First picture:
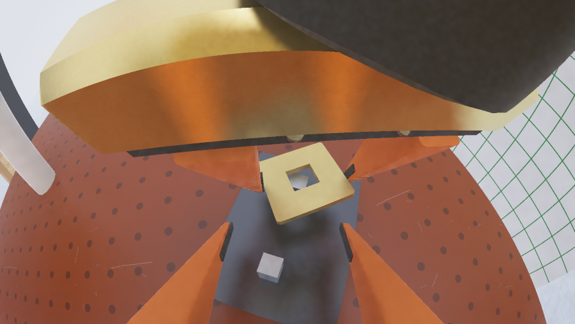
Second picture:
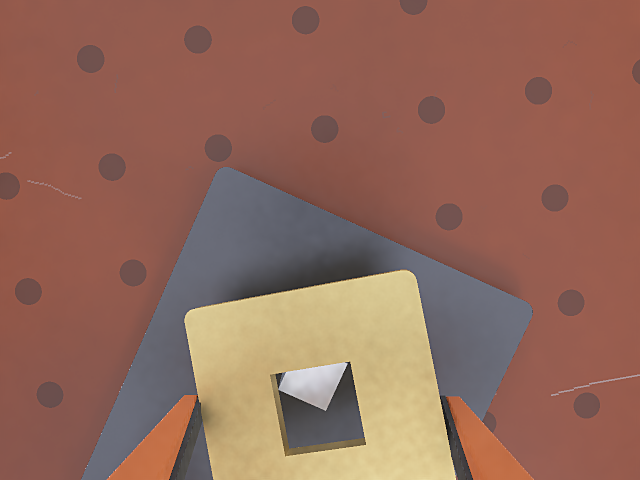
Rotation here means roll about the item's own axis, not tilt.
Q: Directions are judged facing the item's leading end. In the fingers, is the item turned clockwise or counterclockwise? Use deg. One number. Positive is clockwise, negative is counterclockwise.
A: 11
